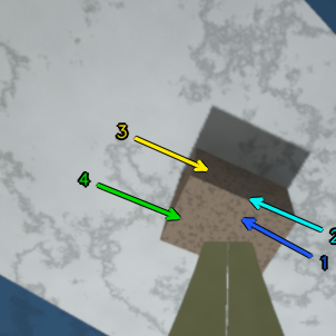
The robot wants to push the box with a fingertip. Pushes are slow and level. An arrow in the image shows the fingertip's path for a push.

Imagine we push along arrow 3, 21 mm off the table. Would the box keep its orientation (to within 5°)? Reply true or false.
false
